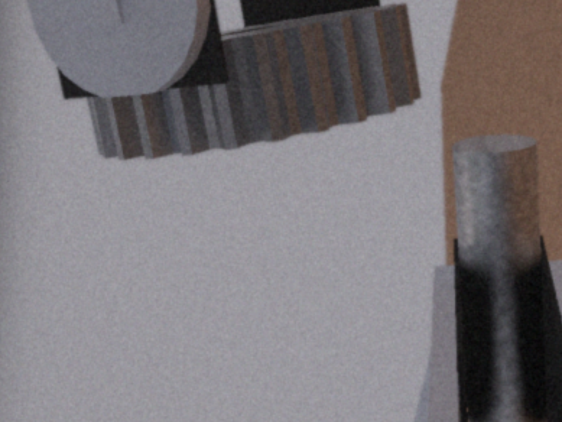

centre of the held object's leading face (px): [261, 122]
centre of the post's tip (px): [494, 143]
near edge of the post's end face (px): [499, 152]
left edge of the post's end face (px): [452, 146]
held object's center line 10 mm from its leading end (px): [247, 48]
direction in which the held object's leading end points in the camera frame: [0.17, 0.97, 0.19]
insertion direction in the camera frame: [0.08, 0.97, 0.24]
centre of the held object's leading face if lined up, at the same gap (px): [492, 117]
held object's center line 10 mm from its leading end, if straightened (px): [254, 47]
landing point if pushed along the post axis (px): [264, 146]
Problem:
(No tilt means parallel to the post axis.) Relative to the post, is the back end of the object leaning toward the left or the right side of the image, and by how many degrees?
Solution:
Toward the left side, 5 degrees
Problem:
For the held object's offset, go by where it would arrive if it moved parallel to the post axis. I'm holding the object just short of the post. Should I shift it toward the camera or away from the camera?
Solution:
I should shift it toward the camera.
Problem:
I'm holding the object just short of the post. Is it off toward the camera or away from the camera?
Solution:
It's off away from the camera.
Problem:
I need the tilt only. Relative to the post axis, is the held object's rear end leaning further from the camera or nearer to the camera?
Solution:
further
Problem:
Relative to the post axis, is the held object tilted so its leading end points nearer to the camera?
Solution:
yes
